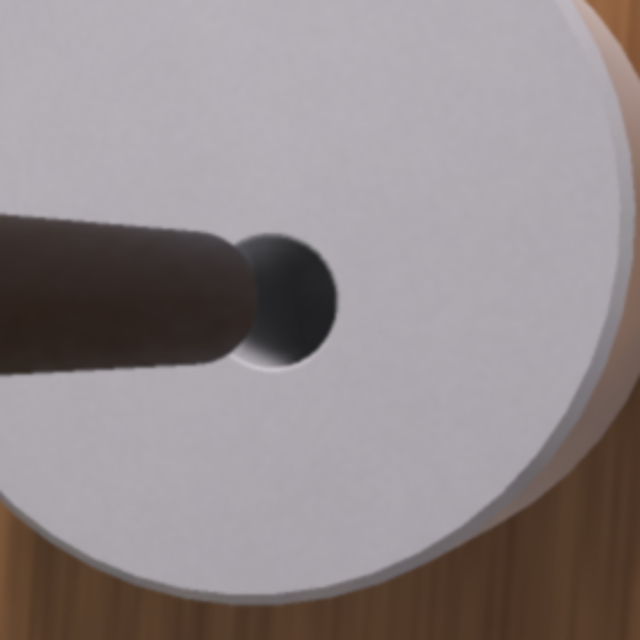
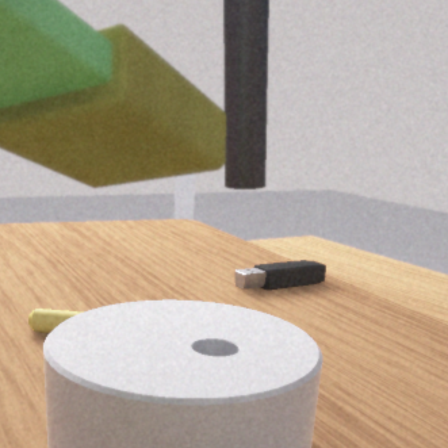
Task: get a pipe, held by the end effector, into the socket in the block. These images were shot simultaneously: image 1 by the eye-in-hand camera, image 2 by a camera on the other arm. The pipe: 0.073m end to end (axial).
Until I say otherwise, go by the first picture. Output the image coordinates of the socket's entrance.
(271,302)
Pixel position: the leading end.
(194,298)
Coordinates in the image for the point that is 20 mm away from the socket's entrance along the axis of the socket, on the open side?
(190,301)
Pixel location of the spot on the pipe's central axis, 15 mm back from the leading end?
(88,296)
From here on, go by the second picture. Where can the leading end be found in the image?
(245,186)
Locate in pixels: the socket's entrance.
(215,347)
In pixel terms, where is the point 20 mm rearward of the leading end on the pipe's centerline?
(245,77)
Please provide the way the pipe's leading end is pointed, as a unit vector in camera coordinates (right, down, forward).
[0.01, 0.92, 0.40]
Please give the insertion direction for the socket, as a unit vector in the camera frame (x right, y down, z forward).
[-0.06, 0.93, 0.36]
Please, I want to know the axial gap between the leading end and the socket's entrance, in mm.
34
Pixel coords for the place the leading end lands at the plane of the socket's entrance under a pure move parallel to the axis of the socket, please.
(233,343)
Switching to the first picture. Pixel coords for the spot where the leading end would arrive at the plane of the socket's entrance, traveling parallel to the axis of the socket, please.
(332,299)
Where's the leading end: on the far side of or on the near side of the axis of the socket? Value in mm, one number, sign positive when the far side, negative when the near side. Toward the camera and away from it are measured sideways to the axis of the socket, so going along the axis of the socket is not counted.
-5
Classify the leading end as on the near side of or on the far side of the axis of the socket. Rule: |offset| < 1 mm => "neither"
Near side
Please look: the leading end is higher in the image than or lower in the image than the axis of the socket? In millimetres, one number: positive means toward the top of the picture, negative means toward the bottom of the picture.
0
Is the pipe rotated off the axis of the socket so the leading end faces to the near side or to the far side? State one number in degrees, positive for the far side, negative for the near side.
-5
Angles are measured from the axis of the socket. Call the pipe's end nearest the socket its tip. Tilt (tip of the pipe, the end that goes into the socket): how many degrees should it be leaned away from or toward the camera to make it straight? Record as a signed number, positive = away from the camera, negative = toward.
5°
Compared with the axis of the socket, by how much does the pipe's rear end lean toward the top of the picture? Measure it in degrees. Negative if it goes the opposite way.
0
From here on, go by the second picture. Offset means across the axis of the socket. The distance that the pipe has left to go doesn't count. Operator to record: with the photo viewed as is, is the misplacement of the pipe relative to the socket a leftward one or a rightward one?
Rightward
